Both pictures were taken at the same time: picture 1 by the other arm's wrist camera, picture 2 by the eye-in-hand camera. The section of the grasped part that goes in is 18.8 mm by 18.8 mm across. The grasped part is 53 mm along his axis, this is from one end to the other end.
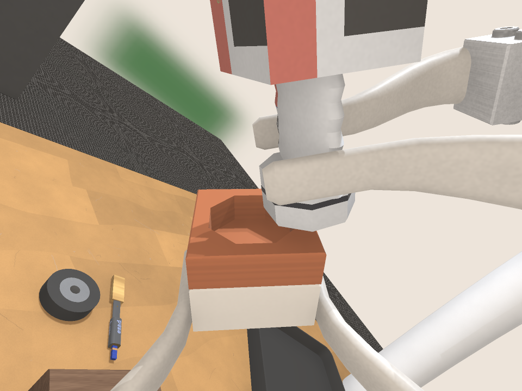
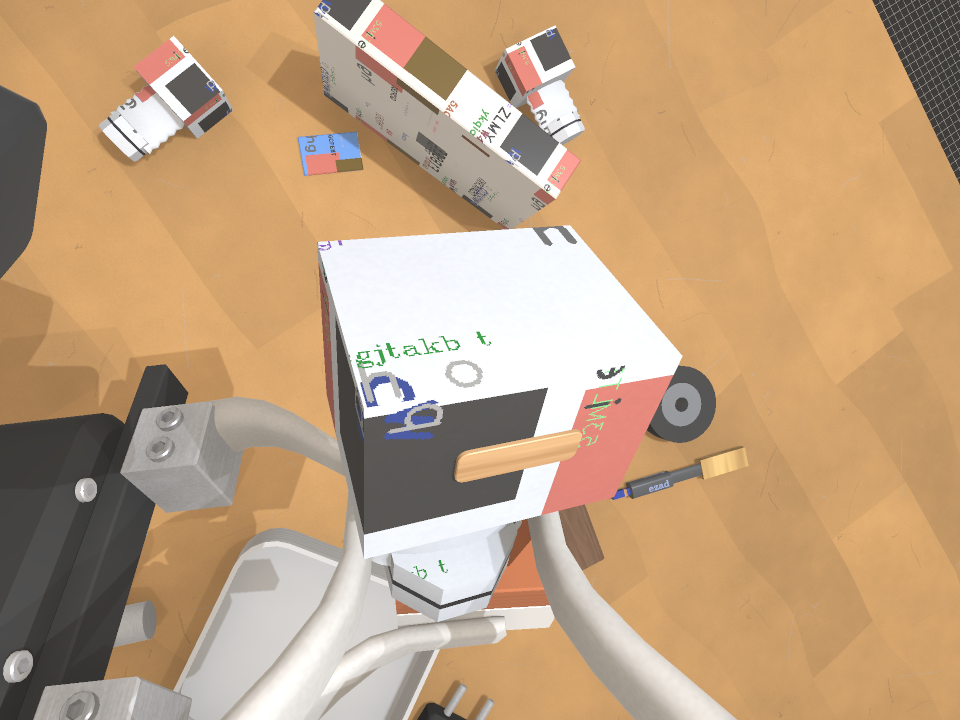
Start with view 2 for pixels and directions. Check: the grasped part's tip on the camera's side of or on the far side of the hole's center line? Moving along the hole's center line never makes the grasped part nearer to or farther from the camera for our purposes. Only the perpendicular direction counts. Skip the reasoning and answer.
Camera's side
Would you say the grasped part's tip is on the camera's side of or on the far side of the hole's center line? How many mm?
13.2 mm to the camera's side
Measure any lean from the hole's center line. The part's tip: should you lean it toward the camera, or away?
away
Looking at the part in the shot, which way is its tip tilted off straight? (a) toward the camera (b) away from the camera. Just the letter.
a
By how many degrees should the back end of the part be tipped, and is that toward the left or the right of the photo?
2°, toward the left.
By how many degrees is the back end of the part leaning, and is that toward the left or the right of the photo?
2°, toward the right.
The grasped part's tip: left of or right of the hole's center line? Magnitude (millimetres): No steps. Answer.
4.7 mm left
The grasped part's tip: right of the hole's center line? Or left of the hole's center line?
Left
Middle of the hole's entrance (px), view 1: (252, 216)
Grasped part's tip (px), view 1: (308, 208)
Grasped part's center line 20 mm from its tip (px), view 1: (305, 119)
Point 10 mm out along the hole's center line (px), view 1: (253, 181)
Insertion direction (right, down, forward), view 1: [-0.04, 0.87, 0.49]
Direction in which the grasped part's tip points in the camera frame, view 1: [0.10, 0.89, 0.45]
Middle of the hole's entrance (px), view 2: (478, 509)
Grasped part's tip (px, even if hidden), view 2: (443, 561)
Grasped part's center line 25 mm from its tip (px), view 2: (460, 466)
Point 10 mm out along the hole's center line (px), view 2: (482, 483)
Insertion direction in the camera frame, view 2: [-0.08, 0.64, 0.76]
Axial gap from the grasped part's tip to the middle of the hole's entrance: 6.8 mm
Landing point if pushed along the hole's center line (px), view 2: (441, 576)
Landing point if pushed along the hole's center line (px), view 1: (305, 232)
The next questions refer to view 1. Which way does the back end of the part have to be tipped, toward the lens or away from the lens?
Toward the lens
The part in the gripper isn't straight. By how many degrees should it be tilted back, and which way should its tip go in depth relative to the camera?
2°, tip away from the camera
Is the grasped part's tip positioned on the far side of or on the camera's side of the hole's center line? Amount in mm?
4.9 mm to the camera's side
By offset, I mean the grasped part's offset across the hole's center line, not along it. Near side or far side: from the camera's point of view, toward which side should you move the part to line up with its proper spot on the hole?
Far side
